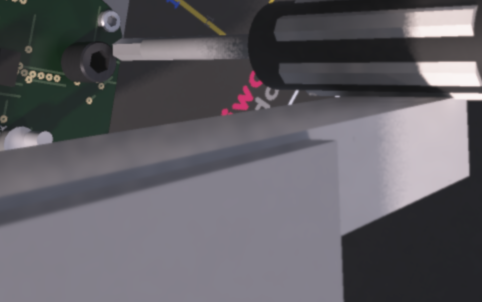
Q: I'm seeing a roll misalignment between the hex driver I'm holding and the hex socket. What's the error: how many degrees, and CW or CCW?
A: 13° CCW
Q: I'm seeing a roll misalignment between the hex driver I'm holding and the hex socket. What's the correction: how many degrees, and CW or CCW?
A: 13° CW
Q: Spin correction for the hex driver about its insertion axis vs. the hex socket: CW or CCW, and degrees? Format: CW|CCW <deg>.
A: CW 13
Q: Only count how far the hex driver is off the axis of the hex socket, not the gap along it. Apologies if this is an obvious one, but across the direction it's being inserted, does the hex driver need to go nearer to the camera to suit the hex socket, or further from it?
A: nearer
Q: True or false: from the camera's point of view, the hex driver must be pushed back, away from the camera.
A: False
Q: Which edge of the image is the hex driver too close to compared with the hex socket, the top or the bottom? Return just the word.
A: top
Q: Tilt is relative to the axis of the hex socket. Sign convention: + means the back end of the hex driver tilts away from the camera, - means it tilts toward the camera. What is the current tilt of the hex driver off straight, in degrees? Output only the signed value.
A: -2
